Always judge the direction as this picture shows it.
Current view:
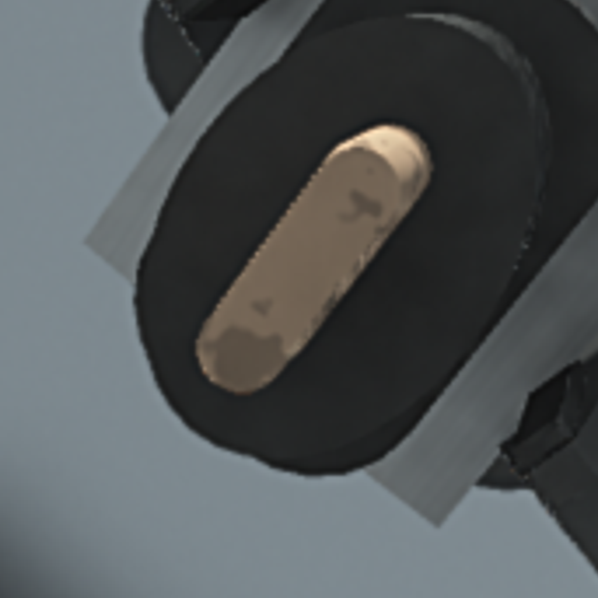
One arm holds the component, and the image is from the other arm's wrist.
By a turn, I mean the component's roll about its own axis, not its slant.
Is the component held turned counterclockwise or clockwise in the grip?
counterclockwise
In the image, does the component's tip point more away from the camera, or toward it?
toward
